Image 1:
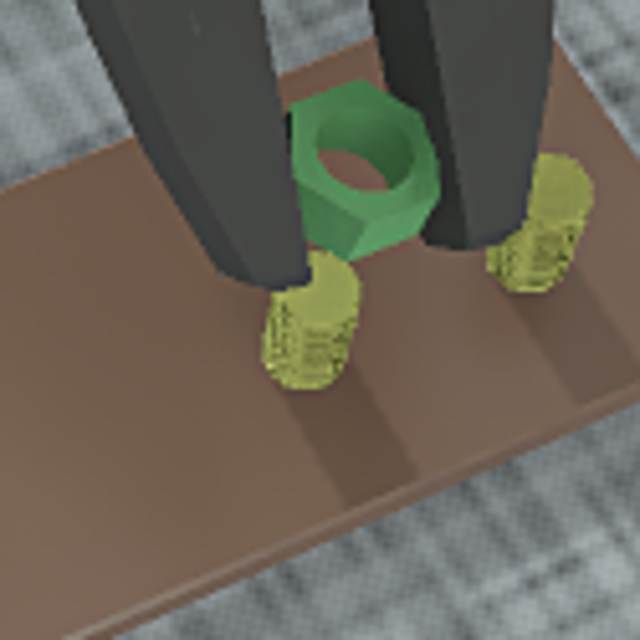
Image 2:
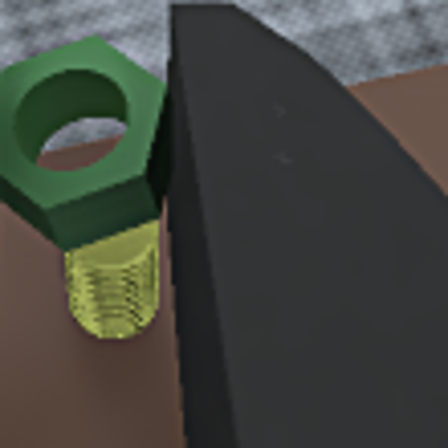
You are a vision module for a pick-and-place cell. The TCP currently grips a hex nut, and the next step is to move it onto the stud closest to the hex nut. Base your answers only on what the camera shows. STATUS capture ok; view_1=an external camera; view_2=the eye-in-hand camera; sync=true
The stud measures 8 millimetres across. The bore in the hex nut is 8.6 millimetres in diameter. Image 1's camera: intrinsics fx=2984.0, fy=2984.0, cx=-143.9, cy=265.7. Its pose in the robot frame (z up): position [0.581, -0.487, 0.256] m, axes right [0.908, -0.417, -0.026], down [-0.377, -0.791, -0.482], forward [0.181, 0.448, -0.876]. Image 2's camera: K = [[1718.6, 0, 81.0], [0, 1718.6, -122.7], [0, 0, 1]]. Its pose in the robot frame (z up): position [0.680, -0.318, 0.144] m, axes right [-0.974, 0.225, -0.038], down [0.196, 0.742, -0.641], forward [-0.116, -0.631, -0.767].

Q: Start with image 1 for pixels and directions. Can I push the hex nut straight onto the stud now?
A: No. Tilt the hex nut's rear end 9 degrees left and 4 degrees towards the camera, pivoting on its bottom. Move the hex nut 2.5 mm towards the camera. Then push it straight on.
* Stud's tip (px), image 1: (318, 287)
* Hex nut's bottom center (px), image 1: (341, 191)
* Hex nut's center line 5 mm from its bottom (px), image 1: (358, 161)
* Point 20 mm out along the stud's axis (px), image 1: (344, 175)
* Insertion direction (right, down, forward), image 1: [0.03, 0.48, 0.88]
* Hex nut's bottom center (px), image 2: (90, 166)
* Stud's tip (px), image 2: (110, 225)
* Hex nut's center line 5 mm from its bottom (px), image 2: (76, 132)
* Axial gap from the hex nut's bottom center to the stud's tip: 13.1 mm
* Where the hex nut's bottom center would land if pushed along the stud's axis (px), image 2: (96, 249)
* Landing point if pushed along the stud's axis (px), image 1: (324, 264)
